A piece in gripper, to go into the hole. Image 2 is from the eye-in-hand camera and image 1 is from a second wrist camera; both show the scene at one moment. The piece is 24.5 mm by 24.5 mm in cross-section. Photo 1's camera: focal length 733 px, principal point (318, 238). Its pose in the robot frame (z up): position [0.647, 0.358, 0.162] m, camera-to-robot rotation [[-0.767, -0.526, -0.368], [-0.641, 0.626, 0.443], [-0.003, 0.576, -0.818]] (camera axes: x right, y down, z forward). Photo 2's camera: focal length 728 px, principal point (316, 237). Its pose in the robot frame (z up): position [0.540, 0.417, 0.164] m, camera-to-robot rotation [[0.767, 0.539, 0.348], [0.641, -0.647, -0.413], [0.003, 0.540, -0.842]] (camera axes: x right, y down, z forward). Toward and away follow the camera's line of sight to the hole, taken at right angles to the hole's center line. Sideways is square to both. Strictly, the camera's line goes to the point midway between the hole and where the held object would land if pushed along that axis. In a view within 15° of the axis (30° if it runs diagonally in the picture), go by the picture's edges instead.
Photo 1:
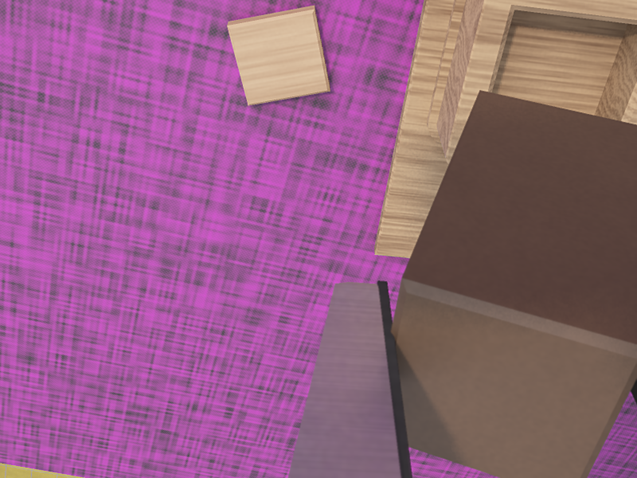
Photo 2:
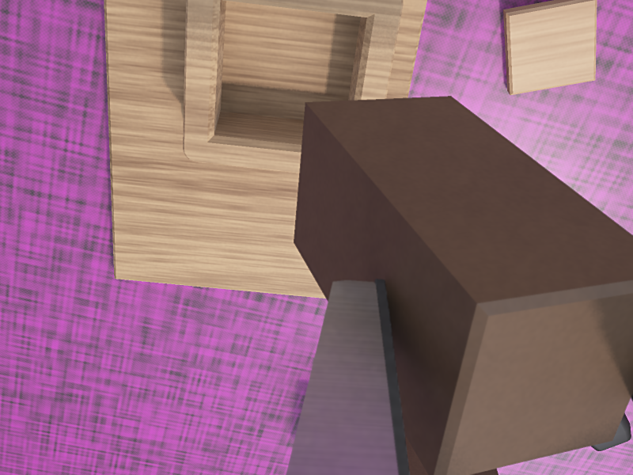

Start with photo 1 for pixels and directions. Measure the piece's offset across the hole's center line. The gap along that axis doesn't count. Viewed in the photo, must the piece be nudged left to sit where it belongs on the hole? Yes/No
No

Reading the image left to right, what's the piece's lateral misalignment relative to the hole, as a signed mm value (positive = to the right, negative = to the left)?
-11 mm

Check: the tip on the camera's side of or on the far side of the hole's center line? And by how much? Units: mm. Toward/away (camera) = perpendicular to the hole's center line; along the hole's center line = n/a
camera's side, 9 mm

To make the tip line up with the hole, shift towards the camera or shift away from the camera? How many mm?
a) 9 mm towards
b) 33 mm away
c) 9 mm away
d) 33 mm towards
c

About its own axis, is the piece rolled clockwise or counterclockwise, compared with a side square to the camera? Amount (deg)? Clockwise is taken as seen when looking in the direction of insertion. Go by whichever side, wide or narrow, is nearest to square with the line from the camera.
clockwise, 5°

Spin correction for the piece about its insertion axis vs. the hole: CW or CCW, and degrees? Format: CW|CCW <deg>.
CW 2

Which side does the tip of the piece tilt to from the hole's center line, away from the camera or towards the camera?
away

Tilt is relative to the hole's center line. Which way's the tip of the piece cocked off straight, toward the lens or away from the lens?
Away

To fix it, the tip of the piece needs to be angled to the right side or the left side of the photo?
It needs to be angled to the left side.

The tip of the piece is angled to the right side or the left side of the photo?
It is angled to the right side.

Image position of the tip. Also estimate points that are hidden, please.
(538, 173)

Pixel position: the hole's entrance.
(565, 89)

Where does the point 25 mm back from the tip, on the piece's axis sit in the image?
(521, 259)

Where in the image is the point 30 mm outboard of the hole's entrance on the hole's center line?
(613, 162)

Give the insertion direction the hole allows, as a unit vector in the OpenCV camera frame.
[0.00, -0.58, 0.82]

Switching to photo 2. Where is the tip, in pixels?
(368, 168)

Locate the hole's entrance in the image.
(286, 81)

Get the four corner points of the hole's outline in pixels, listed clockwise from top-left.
(219, 1), (367, 19), (346, 152), (213, 137)

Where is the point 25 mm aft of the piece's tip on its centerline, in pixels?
(439, 249)

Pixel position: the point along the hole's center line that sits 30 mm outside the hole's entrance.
(281, 145)

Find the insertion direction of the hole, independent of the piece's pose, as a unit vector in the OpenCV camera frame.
[0.00, -0.54, 0.84]

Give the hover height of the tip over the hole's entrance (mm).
36 mm

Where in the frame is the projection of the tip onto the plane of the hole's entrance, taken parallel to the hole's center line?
(357, 87)

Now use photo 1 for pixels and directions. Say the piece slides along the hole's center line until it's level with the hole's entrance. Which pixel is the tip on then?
(495, 84)
